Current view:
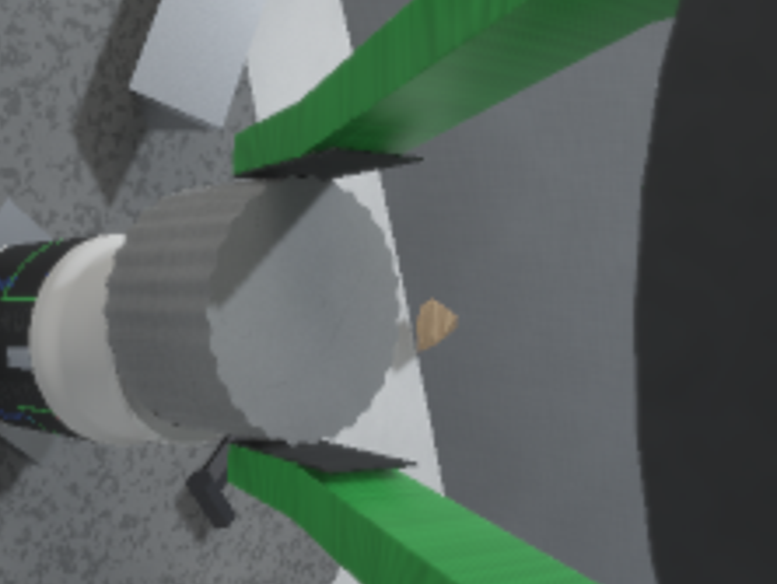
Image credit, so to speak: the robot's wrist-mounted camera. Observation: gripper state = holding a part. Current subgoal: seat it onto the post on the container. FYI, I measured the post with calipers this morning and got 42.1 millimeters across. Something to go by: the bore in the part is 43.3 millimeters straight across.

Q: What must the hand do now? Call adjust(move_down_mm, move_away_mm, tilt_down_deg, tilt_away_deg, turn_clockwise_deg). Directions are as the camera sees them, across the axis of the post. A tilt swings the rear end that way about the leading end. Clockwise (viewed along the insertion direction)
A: adjust(6.9, -0.8, -1, 1, 0)
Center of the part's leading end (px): (205, 308)
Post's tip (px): (195, 342)
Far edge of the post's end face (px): (268, 343)
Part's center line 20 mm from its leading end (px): (272, 309)
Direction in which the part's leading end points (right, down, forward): [-0.68, -0.01, 0.73]
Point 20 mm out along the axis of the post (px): (263, 345)
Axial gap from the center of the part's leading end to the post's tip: 2 mm
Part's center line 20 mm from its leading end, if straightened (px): (274, 308)
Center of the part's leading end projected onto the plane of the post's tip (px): (199, 308)
